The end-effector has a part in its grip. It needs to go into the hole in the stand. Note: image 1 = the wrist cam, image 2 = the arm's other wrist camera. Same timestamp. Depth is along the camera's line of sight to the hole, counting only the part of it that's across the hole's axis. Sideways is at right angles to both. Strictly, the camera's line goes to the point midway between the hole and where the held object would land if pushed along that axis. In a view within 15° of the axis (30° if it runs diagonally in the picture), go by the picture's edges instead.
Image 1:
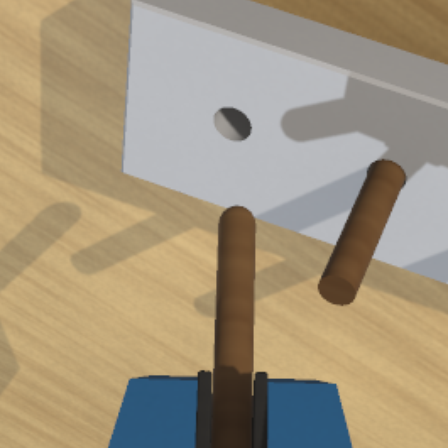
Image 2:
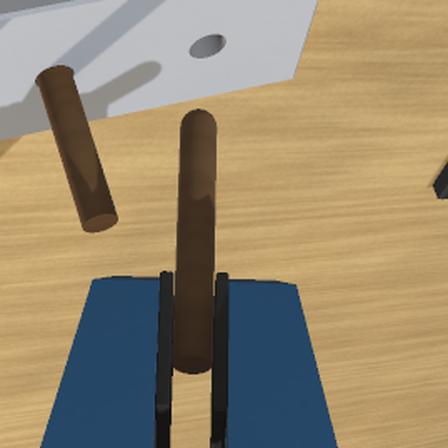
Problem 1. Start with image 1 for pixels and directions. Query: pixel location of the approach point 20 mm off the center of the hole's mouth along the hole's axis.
[166, 242]
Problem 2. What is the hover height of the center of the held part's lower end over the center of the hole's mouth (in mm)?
9.6 mm
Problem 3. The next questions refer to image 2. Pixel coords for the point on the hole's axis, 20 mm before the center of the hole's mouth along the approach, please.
[262, 198]
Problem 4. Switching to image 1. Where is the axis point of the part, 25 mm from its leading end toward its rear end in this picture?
[232, 409]
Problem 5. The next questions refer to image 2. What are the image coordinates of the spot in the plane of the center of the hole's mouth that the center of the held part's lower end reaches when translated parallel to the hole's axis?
[173, 40]
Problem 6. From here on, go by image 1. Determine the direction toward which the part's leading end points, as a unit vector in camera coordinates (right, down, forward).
[0.02, -0.89, 0.45]
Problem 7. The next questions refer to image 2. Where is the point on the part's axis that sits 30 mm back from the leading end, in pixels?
[192, 354]
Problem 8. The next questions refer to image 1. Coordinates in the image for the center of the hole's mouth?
[232, 124]
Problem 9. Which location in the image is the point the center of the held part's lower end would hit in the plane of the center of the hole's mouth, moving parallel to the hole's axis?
[266, 155]
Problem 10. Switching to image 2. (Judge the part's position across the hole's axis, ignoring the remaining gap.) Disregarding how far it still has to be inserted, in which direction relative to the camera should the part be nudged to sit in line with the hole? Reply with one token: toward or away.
away
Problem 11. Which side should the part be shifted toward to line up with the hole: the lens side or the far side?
the far side
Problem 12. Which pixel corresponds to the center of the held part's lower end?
[199, 113]
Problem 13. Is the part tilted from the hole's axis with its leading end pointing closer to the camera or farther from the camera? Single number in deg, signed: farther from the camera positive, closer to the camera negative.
+13
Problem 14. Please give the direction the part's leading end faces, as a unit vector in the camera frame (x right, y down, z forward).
[0.02, -0.89, 0.45]
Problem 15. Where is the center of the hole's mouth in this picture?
[207, 46]
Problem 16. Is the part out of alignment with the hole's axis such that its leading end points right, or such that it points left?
right
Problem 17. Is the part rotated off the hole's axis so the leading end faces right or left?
right
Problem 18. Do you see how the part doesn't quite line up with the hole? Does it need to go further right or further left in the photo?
It needs to go further right.
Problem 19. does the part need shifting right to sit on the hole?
yes
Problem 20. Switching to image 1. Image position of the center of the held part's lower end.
[237, 210]
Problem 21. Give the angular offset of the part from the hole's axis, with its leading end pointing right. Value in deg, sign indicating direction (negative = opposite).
-20
